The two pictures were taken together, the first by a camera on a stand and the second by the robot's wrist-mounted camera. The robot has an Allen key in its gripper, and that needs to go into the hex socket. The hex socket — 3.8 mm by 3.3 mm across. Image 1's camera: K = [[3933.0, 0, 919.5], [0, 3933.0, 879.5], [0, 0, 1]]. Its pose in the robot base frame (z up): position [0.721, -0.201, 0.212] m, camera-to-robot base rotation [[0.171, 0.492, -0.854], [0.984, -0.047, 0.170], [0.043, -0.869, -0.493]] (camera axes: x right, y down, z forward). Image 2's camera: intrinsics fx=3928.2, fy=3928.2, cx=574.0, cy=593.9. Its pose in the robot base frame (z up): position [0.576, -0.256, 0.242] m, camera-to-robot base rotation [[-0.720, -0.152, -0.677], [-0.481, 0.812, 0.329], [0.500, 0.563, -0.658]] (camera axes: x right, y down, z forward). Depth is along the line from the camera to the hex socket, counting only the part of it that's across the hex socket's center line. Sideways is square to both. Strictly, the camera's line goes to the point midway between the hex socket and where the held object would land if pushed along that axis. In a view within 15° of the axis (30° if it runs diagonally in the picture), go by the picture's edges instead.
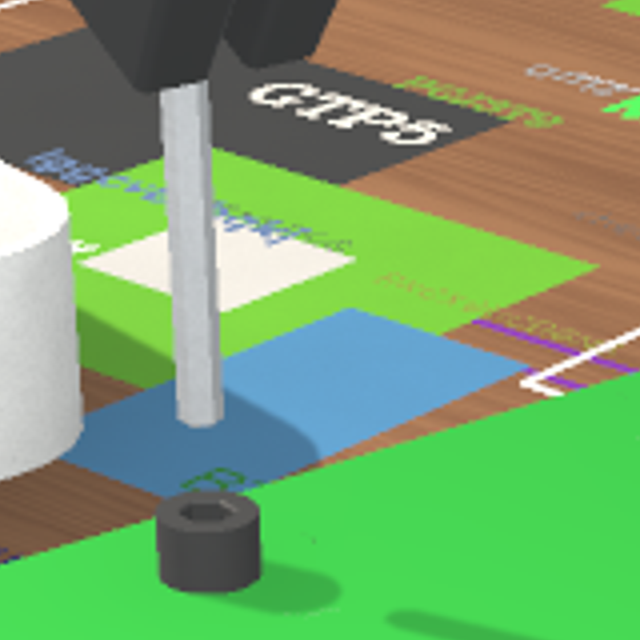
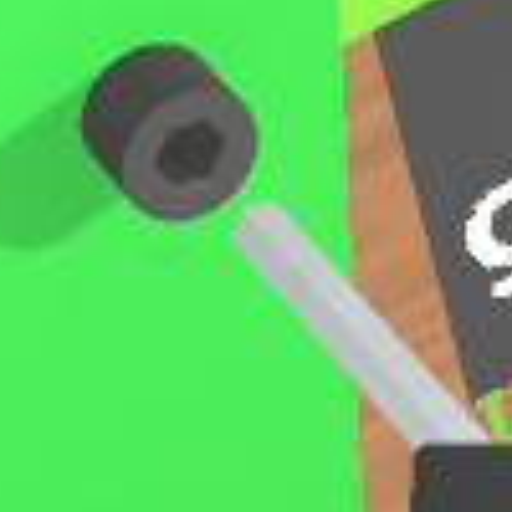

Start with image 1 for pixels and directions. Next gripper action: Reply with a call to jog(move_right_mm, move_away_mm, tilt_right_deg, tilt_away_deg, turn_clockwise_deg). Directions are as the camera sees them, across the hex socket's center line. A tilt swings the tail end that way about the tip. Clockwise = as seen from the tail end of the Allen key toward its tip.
jog(0.1, -0.2, 0, 0, 0)
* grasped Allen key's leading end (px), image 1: (201,420)
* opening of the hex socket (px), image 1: (207,510)
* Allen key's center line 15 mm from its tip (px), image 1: (190,213)
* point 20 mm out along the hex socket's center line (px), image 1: (193,239)
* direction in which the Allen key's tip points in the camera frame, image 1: [-0.04, 0.87, 0.49]
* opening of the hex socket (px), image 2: (190,156)
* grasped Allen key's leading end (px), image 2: (257,226)
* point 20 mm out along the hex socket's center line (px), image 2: (386,375)
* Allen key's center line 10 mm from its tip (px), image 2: (356,336)
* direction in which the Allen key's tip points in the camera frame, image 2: [-0.50, -0.56, 0.66]
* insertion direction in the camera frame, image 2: [-0.50, -0.56, 0.66]
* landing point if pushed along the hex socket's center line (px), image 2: (194,155)
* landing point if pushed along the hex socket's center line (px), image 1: (205,509)
